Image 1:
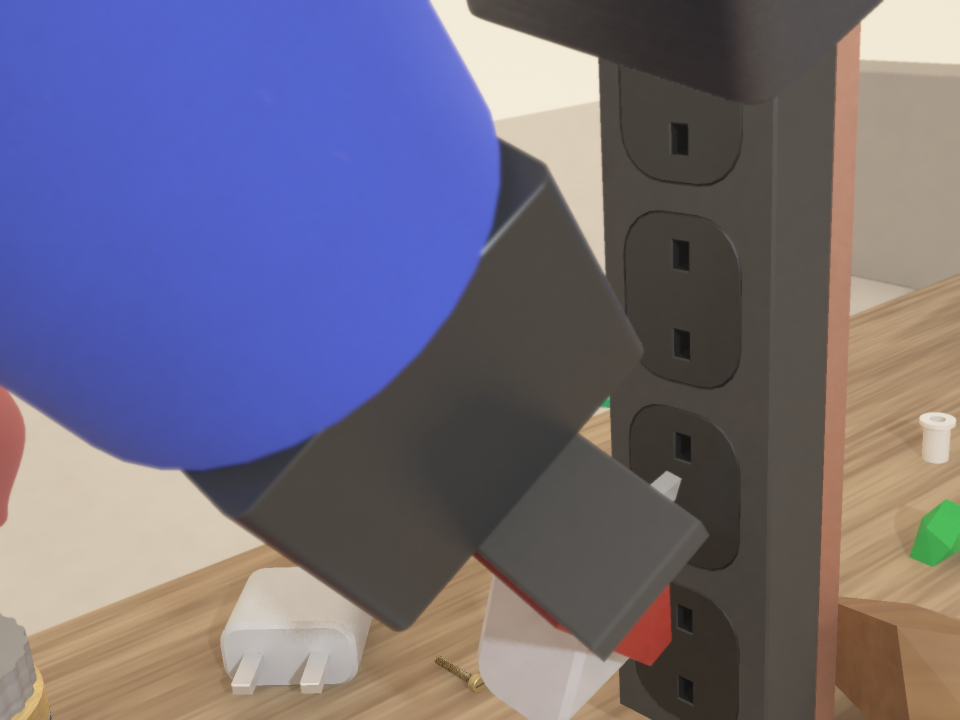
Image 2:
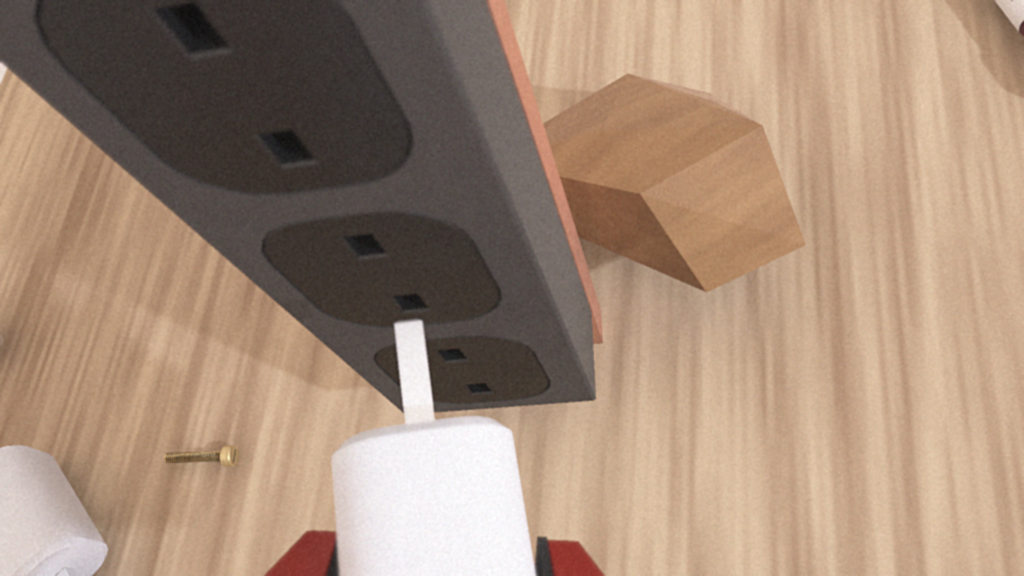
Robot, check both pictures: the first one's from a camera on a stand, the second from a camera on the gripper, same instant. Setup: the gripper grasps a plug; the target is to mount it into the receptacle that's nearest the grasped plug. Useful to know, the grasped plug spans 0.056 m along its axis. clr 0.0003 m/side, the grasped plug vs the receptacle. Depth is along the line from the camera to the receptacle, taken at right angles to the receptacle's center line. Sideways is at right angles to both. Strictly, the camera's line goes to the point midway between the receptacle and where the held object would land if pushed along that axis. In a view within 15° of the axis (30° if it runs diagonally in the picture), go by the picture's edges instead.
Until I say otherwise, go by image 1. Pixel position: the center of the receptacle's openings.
(682, 488)
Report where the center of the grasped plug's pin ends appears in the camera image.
(661, 519)
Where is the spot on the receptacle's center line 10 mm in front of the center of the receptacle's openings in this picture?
(657, 502)
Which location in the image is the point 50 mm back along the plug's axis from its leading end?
(544, 625)
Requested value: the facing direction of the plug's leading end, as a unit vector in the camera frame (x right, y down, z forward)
[0.61, -0.35, 0.71]
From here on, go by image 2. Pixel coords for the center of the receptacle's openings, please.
(388, 277)
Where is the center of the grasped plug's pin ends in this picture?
(410, 353)
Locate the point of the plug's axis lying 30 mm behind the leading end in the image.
(432, 542)
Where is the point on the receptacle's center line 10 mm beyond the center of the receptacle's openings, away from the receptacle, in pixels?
(385, 332)
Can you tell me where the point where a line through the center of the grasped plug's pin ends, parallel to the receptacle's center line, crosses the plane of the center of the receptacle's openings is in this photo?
(413, 281)
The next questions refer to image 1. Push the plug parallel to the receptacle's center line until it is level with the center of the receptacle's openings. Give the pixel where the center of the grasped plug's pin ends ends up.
(694, 500)
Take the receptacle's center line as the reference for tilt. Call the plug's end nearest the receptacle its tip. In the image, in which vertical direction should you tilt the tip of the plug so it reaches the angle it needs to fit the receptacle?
Down
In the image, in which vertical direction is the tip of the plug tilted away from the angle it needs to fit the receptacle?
Up
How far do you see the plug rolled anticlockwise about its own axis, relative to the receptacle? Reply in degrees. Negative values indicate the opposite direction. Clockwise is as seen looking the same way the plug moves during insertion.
-17
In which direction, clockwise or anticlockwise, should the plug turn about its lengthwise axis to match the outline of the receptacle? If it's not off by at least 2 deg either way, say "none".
anticlockwise
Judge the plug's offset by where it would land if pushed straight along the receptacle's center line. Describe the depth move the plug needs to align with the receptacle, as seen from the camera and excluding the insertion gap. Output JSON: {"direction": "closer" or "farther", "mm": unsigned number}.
{"direction": "farther", "mm": 1.3}
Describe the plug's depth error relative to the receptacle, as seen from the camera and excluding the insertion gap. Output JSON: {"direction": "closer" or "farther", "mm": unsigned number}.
{"direction": "closer", "mm": 1.3}
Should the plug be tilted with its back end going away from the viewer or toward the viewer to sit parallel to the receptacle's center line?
away
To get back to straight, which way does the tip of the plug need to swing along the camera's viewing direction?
Toward the camera
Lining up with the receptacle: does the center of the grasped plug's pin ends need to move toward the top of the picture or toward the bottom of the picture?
up
